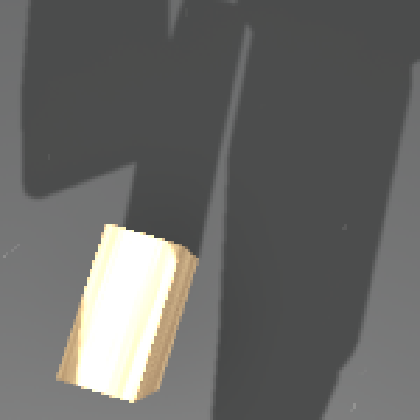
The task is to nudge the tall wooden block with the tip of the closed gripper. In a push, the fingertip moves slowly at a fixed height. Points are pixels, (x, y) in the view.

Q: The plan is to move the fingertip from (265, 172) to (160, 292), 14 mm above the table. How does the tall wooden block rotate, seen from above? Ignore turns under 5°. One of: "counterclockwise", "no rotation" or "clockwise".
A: no rotation
